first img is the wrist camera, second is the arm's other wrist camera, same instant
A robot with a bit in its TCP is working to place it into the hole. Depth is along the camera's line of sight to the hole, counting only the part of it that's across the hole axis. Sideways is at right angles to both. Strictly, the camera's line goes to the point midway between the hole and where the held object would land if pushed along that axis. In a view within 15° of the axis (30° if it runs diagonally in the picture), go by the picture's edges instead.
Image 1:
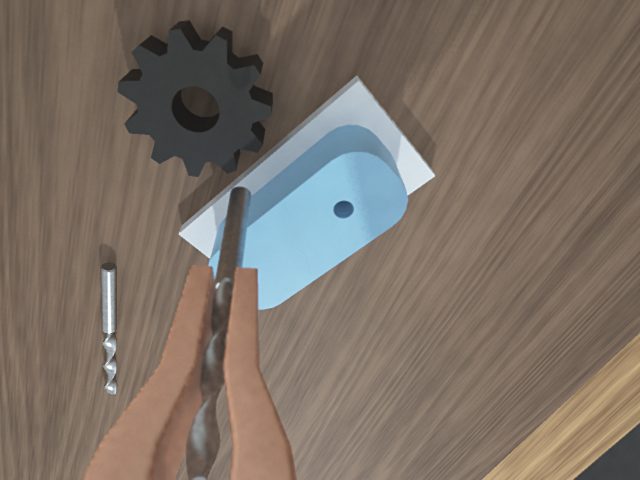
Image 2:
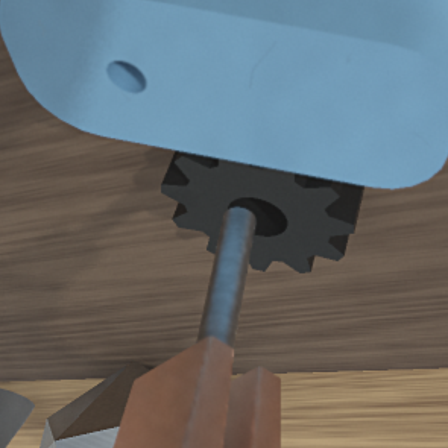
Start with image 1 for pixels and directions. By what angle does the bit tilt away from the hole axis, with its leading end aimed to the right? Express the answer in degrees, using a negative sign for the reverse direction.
0
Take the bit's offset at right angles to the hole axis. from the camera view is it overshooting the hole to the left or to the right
to the left
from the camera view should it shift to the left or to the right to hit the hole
to the right
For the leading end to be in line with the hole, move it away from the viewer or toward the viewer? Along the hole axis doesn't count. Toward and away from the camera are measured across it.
Away
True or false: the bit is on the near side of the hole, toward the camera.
True
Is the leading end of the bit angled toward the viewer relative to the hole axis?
Yes
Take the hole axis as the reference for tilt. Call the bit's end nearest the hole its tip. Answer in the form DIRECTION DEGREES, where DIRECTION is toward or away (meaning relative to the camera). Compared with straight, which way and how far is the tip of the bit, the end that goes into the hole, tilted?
toward 11
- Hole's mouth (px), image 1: [343, 209]
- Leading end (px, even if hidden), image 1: [240, 193]
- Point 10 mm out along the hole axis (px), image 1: [346, 227]
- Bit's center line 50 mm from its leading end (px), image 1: [218, 343]
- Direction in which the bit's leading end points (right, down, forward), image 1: [-0.02, -0.71, 0.70]
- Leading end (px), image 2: [240, 216]
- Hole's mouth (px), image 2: [126, 77]
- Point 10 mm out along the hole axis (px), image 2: [103, 122]
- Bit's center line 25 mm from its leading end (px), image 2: [219, 325]
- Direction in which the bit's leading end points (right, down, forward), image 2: [0.04, -0.79, 0.62]
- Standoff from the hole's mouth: 3.6 mm
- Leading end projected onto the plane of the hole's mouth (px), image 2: [245, 202]
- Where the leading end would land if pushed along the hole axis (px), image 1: [242, 187]
